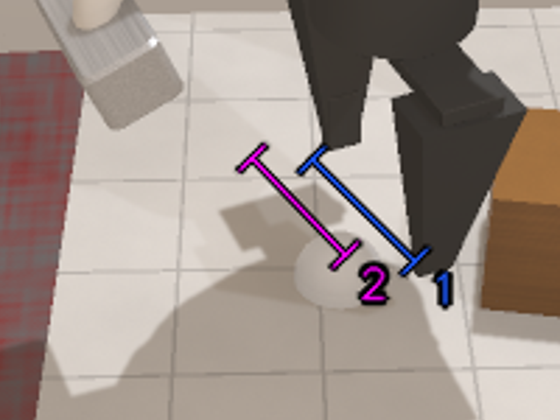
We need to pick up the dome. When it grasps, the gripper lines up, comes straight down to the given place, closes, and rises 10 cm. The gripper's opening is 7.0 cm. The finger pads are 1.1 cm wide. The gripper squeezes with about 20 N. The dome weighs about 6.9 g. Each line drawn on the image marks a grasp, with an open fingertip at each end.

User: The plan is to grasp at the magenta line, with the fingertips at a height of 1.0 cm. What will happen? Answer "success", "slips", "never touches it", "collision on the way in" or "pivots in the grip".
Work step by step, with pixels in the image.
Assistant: Open fingertips: (252, 158) and (345, 255)
Way in: a finger hits the dome at (341, 246).
Answer: collision on the way in
